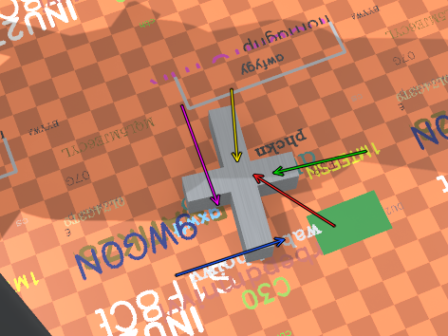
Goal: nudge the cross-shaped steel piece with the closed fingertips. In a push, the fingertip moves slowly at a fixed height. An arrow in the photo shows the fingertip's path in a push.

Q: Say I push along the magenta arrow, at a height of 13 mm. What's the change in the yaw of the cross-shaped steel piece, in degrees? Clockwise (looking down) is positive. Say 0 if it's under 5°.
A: -30
